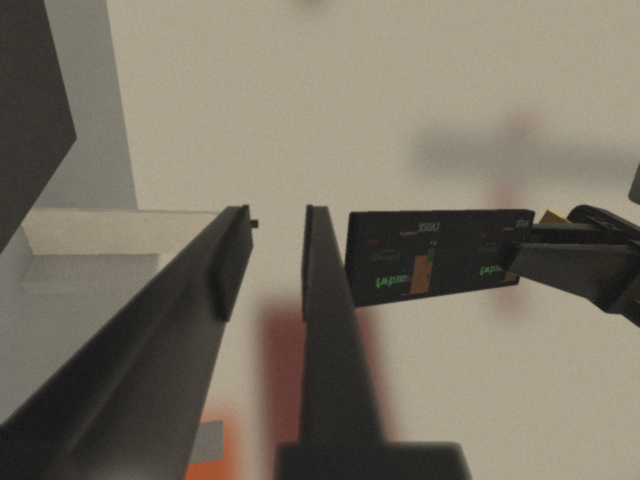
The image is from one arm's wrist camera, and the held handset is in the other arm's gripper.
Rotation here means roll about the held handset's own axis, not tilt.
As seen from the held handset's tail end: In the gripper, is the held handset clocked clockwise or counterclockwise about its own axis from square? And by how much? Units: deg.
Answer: clockwise, 15.4°
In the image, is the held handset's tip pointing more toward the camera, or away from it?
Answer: toward
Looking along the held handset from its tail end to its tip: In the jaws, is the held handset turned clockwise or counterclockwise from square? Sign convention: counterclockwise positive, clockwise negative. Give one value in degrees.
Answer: -15.4
